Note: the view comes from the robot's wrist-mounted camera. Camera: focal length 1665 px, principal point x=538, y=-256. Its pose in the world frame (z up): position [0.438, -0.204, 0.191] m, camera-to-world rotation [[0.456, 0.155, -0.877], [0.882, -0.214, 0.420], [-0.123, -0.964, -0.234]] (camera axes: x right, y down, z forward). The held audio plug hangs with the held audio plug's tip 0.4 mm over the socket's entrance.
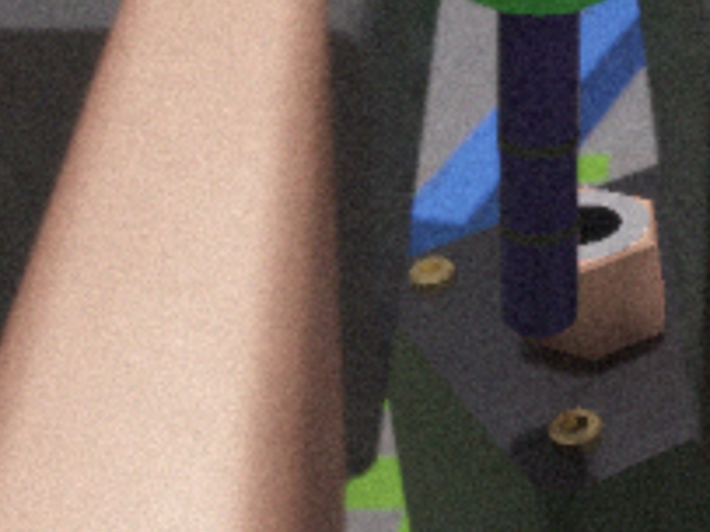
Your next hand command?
Tilt the held audio plug's top 6.8° left and 3.6° farther from the camera, pivoting on its tip. Move the held audio plug 4.9 mm right and 14.6 mm farther from the camera. Then guide it straight in.

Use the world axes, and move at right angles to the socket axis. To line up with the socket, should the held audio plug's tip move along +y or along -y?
+y

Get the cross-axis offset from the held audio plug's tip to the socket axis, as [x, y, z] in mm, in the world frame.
[-11.4, 10.4, 0.0]

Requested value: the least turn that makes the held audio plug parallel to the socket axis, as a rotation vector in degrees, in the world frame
[5, -6, 0]

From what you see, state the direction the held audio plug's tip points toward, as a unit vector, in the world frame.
[-0.10, -0.08, -0.99]
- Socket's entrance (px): x=584, y=224
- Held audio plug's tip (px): x=538, y=321
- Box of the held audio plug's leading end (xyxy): [511, 304, 565, 338]
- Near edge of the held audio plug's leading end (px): x=540, y=338
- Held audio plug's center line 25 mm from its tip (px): x=538, y=37
